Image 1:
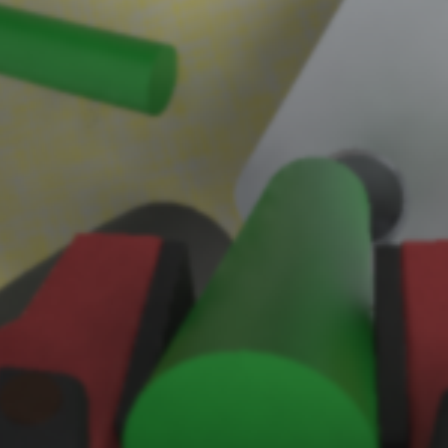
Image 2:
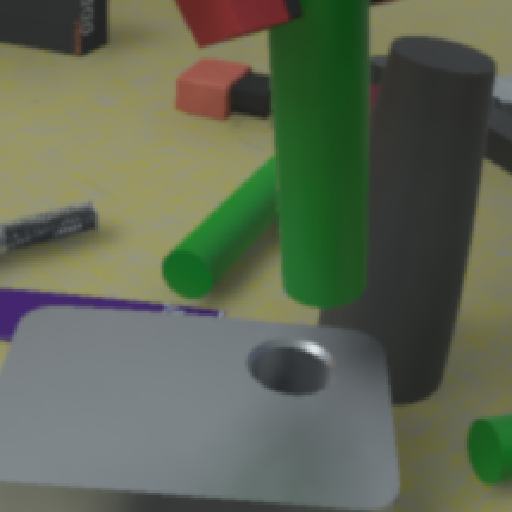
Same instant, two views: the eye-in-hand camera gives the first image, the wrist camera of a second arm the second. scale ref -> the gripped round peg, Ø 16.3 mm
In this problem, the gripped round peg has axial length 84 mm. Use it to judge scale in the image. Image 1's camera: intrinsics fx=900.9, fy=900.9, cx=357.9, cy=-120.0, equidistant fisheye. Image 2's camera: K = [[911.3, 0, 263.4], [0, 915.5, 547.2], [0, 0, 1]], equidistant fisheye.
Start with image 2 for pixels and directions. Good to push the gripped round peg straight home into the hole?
Not yet. Tilt the gripped round peg's rear end 8° right and 6° away from the camera, pivoting on its tip. Shift the gripped round peg 3.8 mm left and 1.0 mm away from the camera. Then guide it straight in.
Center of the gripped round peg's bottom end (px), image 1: [314, 208]
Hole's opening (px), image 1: [356, 201]
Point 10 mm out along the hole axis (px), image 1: [345, 212]
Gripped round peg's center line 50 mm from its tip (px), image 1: [289, 308]
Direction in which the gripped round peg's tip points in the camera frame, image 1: [0.00, 0.16, 0.99]
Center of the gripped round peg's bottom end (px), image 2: [324, 281]
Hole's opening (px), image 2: [292, 365]
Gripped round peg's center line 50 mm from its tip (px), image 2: [319, 41]
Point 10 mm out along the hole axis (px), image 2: [297, 327]
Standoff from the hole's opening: 22.5 mm
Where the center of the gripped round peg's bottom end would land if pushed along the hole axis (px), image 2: [309, 371]
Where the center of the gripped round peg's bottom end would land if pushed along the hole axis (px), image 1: [342, 183]
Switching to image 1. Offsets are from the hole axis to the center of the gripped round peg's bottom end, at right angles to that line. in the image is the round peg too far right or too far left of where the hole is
too far left
